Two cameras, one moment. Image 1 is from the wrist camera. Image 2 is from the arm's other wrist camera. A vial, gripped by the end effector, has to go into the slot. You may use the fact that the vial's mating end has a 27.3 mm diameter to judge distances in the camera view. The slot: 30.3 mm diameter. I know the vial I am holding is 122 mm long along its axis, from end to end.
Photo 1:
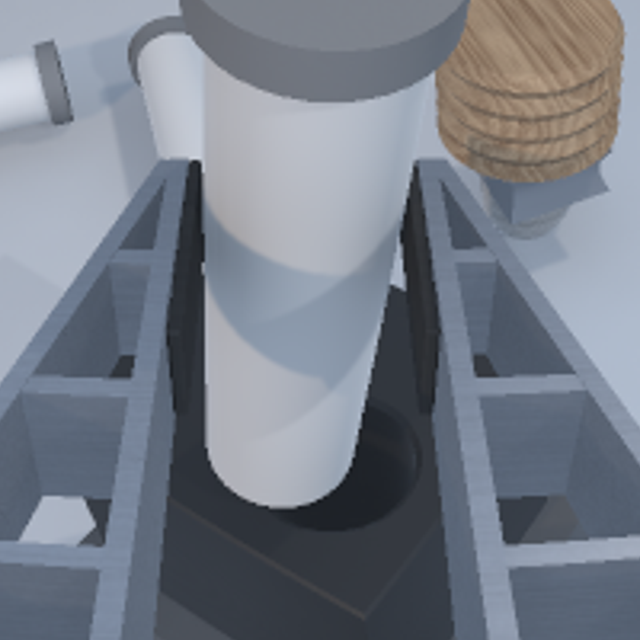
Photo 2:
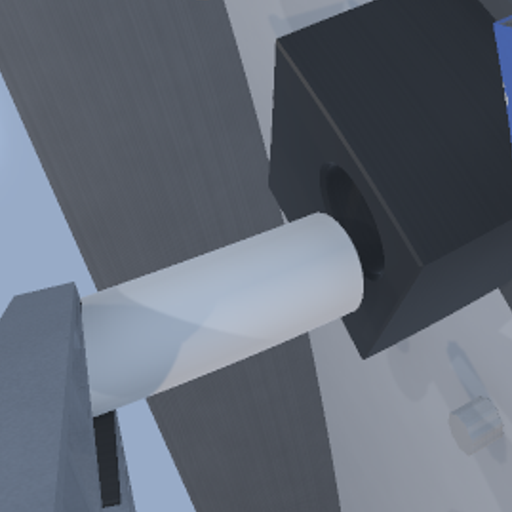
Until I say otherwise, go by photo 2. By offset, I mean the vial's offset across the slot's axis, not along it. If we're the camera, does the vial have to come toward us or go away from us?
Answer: toward us
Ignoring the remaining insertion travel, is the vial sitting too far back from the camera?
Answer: Yes.
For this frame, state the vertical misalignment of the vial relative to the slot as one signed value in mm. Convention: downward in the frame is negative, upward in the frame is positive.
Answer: -8 mm
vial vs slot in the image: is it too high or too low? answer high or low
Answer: low
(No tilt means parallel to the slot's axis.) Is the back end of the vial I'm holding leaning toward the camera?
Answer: Yes.
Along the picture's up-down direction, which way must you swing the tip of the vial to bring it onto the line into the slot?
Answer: Upward
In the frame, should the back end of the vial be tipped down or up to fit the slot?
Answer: down
